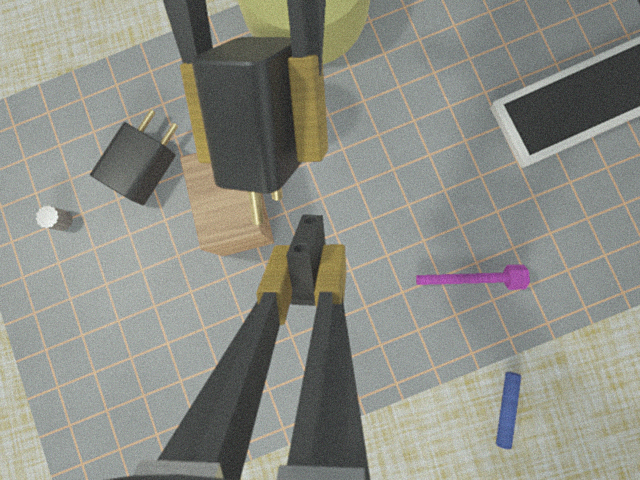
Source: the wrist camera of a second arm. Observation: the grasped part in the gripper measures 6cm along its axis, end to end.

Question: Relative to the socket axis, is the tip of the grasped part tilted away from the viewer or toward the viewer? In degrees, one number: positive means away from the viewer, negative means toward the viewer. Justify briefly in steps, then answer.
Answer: If it were straight, the grasped part would be seen about 61° from end-on
It's seen about 60° from end-on
Its back end leans 61 - 60 = 1° toward the viewer, so its tip points away from the viewer
So: 1

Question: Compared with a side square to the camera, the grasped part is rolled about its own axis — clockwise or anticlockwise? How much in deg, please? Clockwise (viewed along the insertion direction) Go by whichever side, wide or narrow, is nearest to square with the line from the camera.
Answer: Clockwise, 27 degrees

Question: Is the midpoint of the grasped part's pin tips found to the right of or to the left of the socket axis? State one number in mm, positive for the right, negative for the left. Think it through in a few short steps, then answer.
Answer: Tip at (268, 210), socket at (305, 233)
Gap along the axis ≈ 5.8 mm
Pushed straight in, it lands at (270, 222)
Its miss has a component of 32.8 px to the left
Scale that way ≈ 2.59 px/mm
Offset = 32.8 / 2.59 = 12.7 mm
So: -12.7

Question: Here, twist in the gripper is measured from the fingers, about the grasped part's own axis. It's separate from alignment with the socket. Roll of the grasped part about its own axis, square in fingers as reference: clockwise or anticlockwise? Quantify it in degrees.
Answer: Clockwise, 8 degrees

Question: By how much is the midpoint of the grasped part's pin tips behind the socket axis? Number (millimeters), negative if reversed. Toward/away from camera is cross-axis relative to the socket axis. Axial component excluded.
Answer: 11.5

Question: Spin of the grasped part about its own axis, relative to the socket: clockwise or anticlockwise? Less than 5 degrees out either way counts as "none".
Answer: Clockwise

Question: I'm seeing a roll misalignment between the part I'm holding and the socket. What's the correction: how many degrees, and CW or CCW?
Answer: 8° CCW

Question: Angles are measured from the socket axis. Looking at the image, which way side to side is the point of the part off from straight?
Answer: Left

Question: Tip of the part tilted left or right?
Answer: Left
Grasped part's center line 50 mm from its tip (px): (252, 79)
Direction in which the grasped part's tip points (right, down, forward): [0.05, 0.83, 0.56]
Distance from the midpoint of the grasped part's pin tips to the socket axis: 17.1 mm
